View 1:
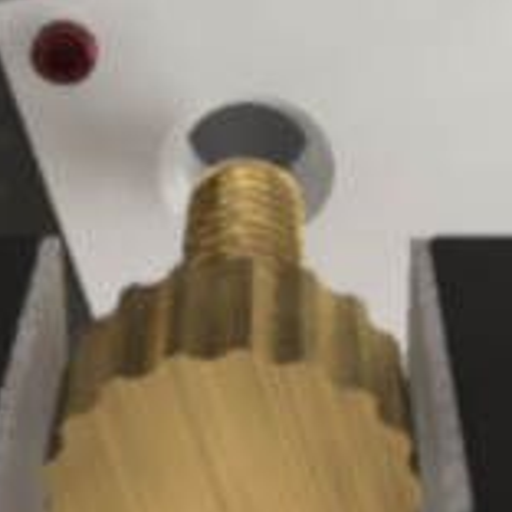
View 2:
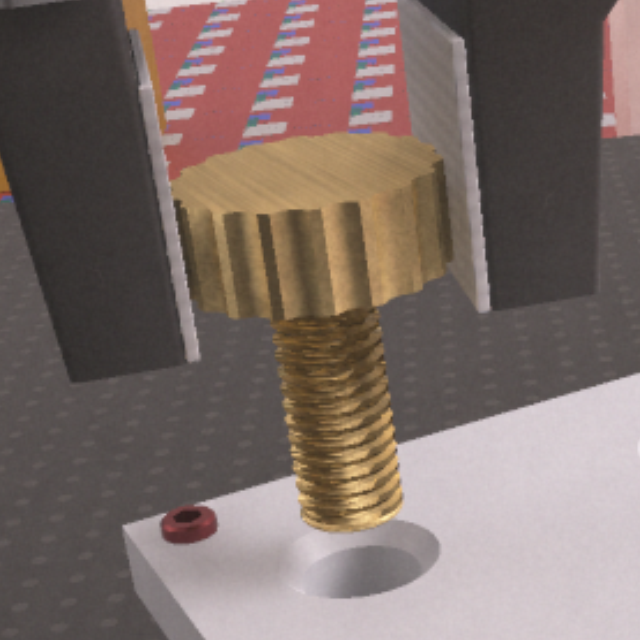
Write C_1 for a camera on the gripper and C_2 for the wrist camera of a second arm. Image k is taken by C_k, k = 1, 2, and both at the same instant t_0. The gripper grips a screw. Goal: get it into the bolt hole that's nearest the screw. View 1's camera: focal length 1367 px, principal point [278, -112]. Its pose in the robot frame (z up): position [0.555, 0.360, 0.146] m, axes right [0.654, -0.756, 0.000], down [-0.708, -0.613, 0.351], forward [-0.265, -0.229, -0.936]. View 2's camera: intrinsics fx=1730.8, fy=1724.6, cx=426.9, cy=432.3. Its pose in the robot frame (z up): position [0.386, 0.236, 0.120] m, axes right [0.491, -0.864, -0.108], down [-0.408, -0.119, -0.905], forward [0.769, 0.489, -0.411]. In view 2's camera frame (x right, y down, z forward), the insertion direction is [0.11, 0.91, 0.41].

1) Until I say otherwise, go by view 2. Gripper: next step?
It's lined up and straight, so push it straight in.
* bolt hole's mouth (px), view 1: [246, 171]
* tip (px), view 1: [244, 206]
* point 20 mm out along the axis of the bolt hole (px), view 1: [240, 318]
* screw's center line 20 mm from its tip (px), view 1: [238, 367]
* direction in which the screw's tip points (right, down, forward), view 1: [0.00, -0.35, 0.94]
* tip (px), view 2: [352, 510]
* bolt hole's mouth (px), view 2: [358, 556]
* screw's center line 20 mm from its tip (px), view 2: [324, 310]
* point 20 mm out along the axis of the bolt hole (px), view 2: [331, 362]
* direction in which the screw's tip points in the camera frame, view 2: [0.11, 0.91, 0.41]
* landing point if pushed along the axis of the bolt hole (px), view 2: [359, 557]
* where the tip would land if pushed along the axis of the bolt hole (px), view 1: [246, 173]
